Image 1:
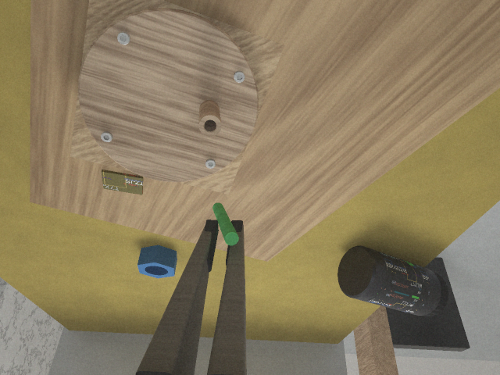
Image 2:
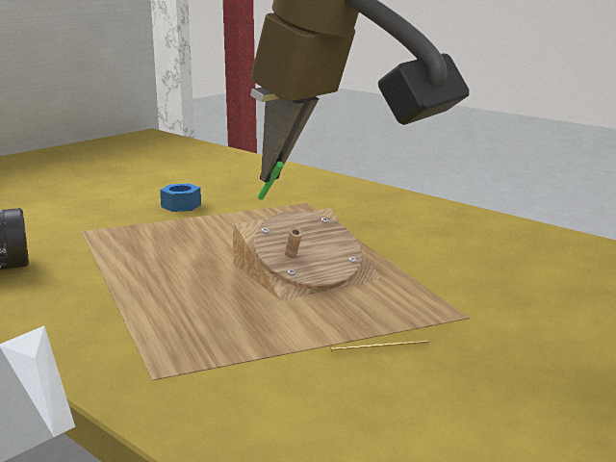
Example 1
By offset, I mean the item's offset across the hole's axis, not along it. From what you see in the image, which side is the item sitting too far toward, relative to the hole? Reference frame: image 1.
The right

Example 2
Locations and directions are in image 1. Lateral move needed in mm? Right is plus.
-1 mm

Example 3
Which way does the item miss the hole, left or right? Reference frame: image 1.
right

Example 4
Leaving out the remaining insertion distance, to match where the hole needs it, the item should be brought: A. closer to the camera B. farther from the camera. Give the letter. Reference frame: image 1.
A

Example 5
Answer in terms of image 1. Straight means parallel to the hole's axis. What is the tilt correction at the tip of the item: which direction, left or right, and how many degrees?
Right, 5°

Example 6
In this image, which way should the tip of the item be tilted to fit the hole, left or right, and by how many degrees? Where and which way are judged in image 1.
Right, 5 degrees

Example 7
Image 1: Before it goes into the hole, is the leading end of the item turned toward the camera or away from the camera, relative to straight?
away
